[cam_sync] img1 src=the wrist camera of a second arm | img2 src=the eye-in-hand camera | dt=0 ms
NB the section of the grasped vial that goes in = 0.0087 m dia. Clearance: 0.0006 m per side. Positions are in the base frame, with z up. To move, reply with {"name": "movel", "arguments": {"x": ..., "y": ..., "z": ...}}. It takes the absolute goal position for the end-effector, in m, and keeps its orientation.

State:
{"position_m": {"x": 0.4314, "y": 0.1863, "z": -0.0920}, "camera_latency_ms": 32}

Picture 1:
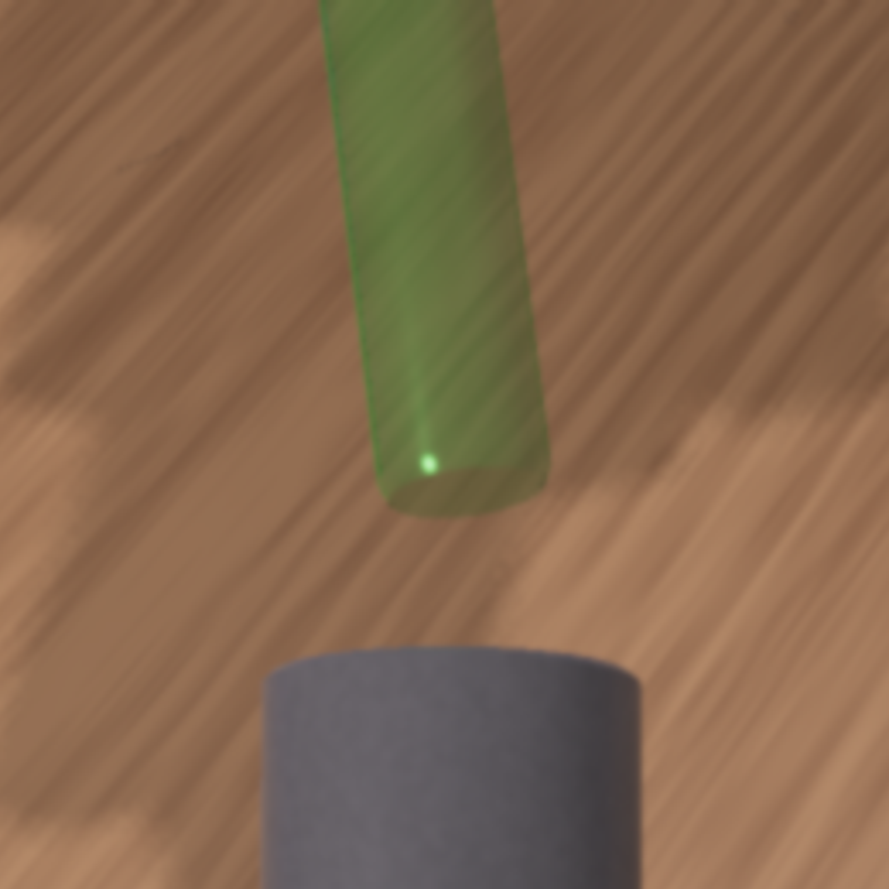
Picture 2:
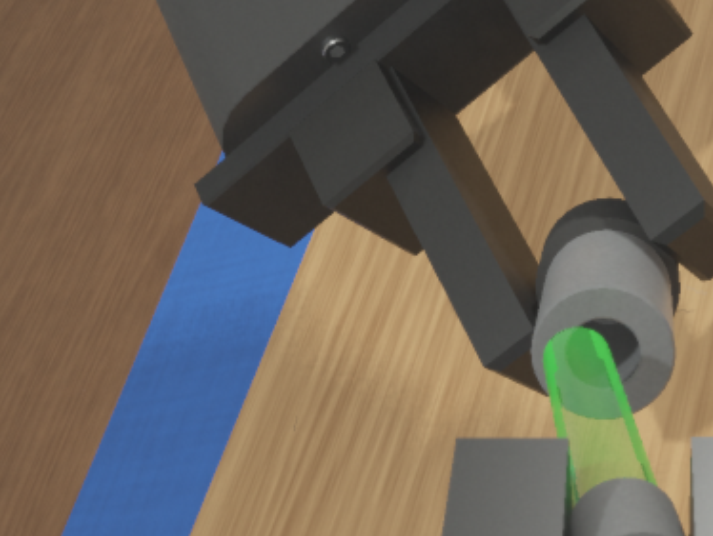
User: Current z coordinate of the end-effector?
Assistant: -0.0920 m
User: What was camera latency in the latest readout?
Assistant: 32 ms
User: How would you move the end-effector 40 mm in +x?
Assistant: {"name": "movel", "arguments": {"x": 0.4714, "y": 0.1863, "z": -0.0920}}
